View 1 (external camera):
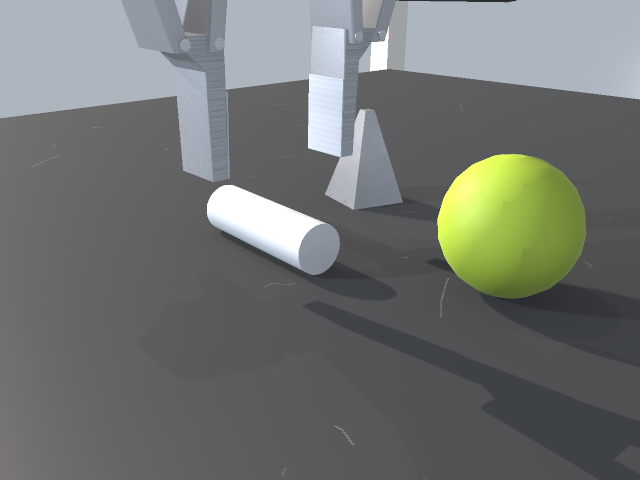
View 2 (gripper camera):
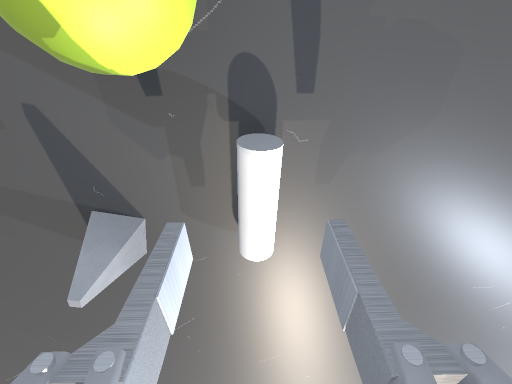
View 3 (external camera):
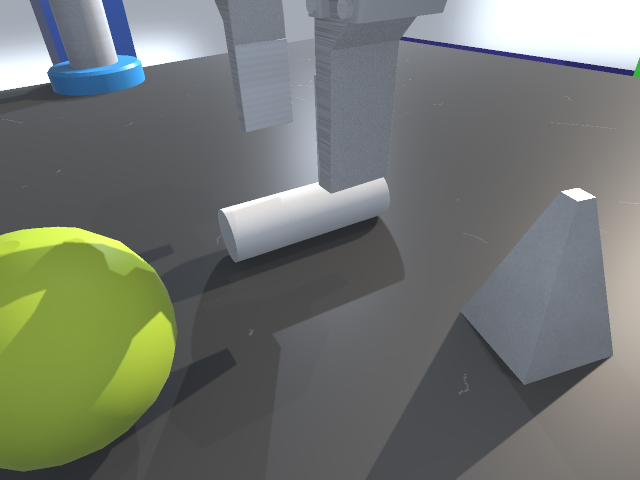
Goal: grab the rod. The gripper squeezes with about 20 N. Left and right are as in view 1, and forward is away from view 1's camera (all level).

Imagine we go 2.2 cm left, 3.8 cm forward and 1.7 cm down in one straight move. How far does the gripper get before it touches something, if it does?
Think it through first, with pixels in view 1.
Path of the gripper's tip: [272, 162] to [233, 175]
Height above the table: 4.2 cm to 2.5 cm
Nothing is in the way.
Answer: All the way
